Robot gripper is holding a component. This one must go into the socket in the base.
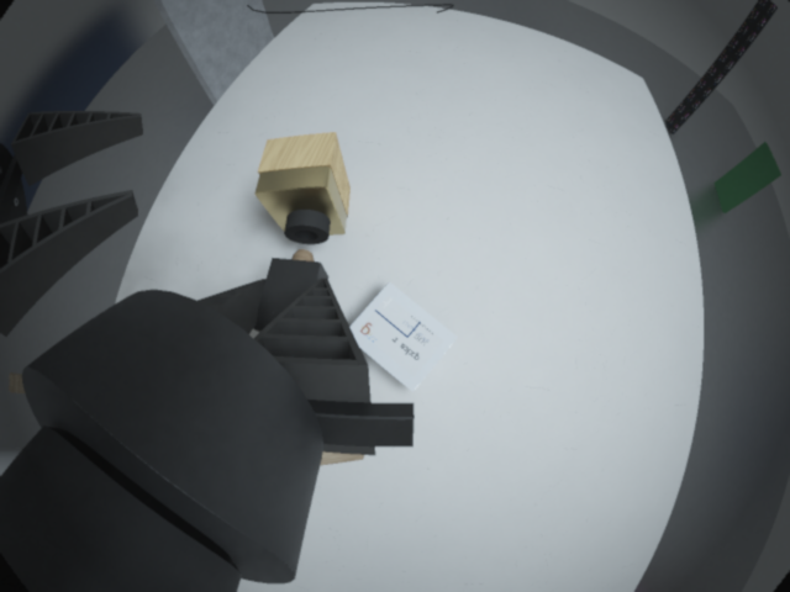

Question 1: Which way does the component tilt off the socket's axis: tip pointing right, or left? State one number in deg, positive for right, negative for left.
8

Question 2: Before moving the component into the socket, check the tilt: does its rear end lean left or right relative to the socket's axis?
left
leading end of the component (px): x=304, y=253
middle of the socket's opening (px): x=306, y=235
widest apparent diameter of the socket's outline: 23 px
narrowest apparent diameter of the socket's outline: 10 px
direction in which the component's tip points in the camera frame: [0.11, -0.93, 0.35]
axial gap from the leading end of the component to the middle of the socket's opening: 11.3 mm
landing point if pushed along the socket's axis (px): x=306, y=235
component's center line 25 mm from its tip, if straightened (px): x=300, y=294
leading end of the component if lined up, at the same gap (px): x=304, y=253
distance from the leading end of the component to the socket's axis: 0.3 mm
